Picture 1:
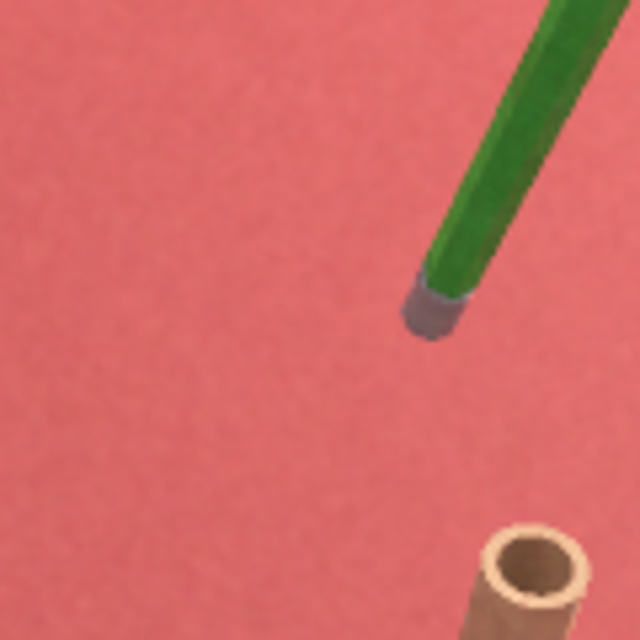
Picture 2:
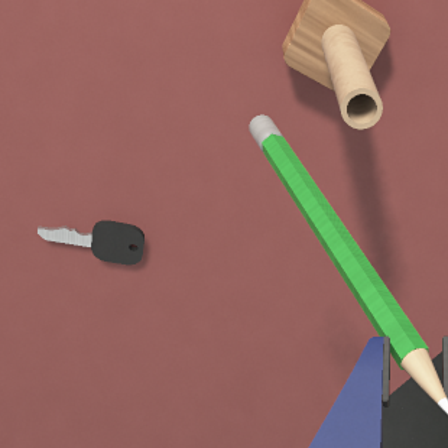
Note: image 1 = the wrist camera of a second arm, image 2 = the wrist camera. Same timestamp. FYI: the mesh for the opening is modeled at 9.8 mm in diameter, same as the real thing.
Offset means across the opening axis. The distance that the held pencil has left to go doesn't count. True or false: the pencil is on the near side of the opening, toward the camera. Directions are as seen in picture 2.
True
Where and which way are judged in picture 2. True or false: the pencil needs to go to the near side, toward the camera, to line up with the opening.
False
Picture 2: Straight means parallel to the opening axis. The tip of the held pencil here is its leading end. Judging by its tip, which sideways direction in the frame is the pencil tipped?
Left
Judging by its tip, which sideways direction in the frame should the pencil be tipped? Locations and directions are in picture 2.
Right
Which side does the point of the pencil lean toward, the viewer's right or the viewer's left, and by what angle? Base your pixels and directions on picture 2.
The viewer's left, 15°
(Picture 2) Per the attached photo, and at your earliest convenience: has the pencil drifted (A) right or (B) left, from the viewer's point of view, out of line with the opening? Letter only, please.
B
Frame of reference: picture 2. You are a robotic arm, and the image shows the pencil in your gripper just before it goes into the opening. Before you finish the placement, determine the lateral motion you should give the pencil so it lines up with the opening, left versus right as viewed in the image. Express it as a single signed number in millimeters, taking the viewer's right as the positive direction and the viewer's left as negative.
+31 mm
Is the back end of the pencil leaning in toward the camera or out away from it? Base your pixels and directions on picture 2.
away
